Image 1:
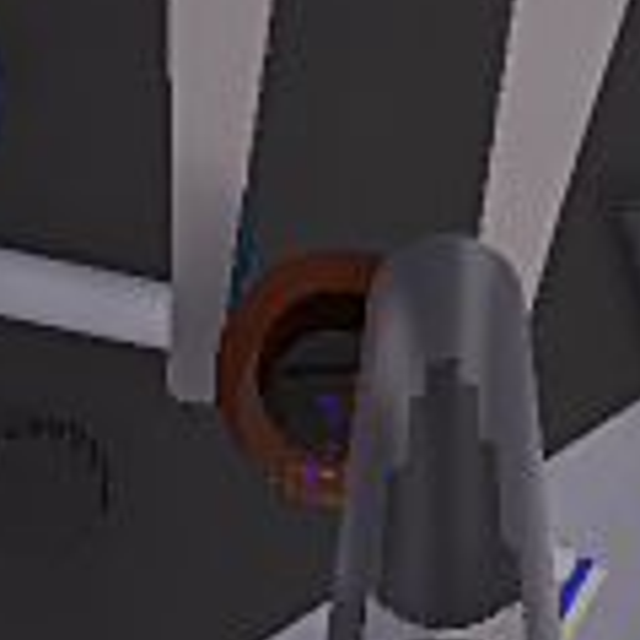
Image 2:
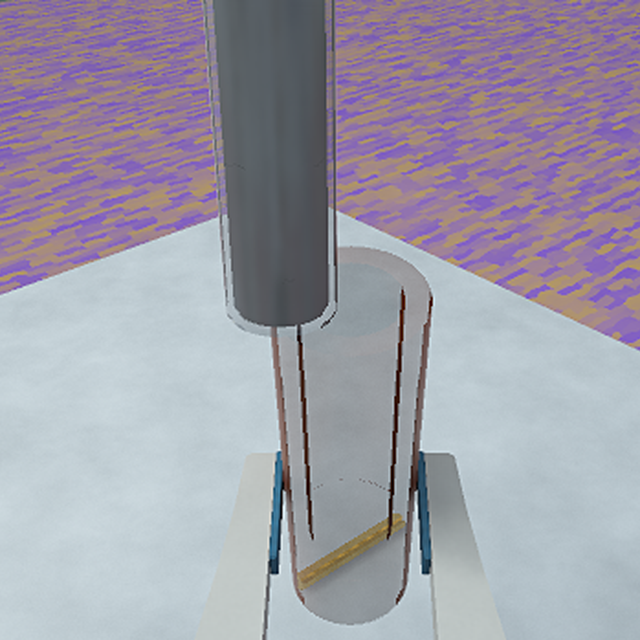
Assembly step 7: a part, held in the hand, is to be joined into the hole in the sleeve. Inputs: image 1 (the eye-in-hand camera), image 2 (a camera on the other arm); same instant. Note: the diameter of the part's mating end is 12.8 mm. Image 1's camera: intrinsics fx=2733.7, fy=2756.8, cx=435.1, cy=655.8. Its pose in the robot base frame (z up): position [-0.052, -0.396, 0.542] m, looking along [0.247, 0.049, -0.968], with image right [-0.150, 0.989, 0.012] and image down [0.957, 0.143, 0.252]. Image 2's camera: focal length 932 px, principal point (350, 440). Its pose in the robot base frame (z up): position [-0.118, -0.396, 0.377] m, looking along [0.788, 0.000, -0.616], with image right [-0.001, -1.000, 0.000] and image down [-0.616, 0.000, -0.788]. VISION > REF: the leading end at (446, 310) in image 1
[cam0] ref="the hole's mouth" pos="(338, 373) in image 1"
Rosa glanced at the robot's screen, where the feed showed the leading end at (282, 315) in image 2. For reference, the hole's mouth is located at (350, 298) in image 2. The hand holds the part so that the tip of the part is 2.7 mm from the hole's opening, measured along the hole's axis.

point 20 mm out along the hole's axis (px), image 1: (340, 358)
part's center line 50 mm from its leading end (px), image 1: (445, 497)
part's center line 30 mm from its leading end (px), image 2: (270, 35)
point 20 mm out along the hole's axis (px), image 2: (350, 154)
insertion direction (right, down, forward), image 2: [0.00, 0.64, 0.77]
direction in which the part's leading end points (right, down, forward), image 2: [0.00, 0.85, 0.53]
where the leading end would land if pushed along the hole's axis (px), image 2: (283, 332)
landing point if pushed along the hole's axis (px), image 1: (445, 312)
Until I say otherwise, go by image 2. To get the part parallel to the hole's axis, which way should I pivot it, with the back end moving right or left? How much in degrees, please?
left, 1°
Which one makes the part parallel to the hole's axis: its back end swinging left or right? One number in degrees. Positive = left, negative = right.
1
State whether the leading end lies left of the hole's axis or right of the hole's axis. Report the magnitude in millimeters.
left, 8.2 mm
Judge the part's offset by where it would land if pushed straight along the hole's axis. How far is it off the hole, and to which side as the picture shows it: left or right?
8.2 mm to the left
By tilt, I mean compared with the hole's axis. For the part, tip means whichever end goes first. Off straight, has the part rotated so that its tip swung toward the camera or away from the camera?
Toward the camera
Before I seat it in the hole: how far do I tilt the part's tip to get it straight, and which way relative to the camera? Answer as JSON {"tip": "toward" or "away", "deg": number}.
{"tip": "away", "deg": 18}
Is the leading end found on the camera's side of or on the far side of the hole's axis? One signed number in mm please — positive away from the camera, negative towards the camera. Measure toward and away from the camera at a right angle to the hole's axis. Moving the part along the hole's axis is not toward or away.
-5.7
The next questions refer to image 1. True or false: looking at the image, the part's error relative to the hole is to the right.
True
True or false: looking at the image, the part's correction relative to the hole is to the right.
False
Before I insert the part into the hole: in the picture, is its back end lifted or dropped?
Dropped
